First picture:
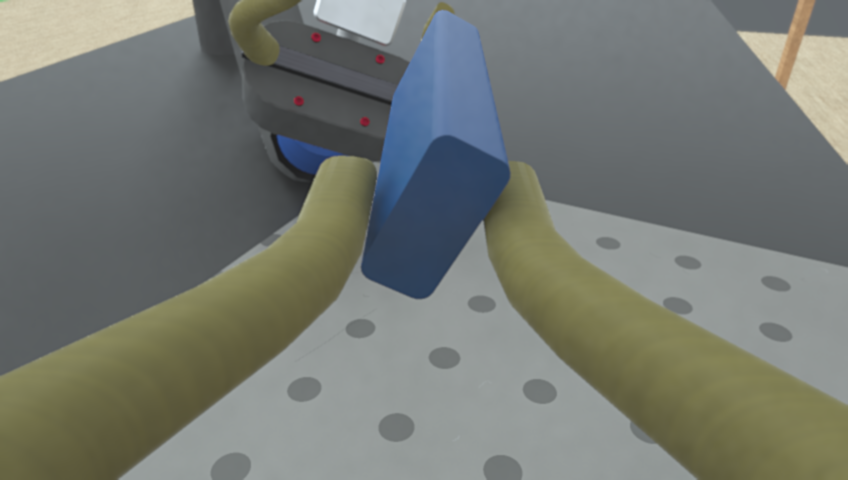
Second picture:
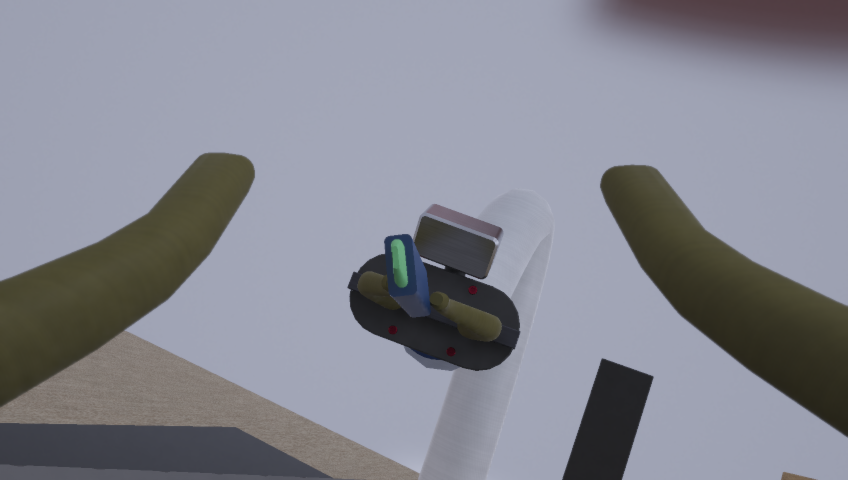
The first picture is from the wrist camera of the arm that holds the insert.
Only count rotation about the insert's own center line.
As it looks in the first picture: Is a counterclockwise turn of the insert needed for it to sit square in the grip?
yes
